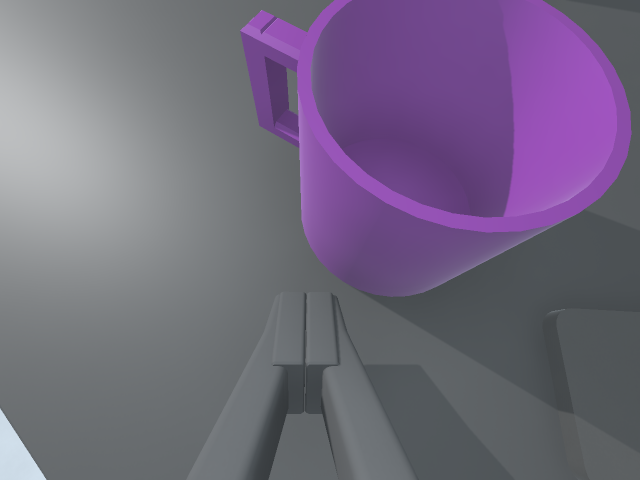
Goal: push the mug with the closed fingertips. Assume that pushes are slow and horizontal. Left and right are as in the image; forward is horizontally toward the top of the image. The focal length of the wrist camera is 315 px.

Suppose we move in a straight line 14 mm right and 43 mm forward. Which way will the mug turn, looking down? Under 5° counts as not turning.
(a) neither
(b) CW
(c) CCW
b

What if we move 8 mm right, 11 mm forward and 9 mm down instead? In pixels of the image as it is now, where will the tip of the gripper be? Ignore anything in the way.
[325, 292]

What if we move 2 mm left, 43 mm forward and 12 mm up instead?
[303, 197]
